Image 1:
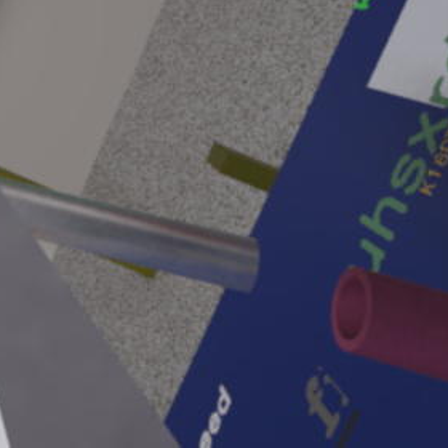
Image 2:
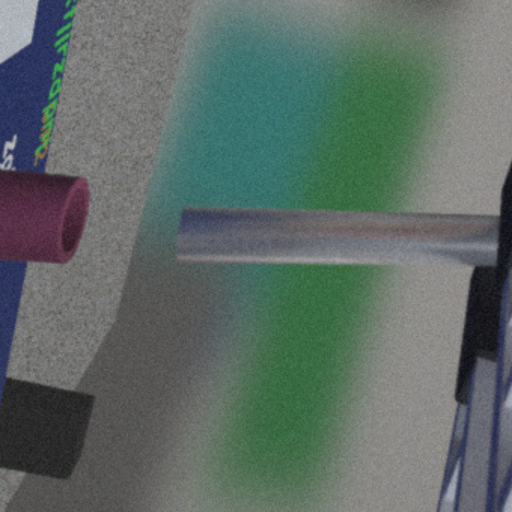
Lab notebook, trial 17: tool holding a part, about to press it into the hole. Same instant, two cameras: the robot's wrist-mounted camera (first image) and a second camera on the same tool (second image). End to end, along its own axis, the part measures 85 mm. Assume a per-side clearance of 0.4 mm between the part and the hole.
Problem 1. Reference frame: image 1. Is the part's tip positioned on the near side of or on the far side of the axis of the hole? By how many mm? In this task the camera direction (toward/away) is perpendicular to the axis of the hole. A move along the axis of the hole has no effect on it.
0.5 mm to the far side
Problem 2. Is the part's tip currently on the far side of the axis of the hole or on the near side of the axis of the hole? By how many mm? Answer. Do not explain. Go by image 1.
0.5 mm to the far side
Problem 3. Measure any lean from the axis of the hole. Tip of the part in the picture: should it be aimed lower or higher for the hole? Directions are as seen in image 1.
lower
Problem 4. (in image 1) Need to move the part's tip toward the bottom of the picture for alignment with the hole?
yes
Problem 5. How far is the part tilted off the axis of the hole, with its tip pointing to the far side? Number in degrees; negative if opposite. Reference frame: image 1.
-3.1
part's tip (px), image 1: (250, 265)
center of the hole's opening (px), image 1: (350, 308)
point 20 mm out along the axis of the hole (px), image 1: (190, 261)
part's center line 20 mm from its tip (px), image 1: (97, 227)
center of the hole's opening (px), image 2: (74, 219)
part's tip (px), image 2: (182, 234)
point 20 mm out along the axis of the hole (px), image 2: (243, 234)
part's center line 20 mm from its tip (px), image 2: (340, 237)
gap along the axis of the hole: 12.4 mm
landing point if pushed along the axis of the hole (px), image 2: (76, 225)
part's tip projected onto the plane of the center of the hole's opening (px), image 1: (350, 294)
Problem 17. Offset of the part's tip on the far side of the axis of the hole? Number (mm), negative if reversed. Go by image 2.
+1.6
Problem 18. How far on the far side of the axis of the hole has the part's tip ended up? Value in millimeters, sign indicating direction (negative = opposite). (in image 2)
+1.6
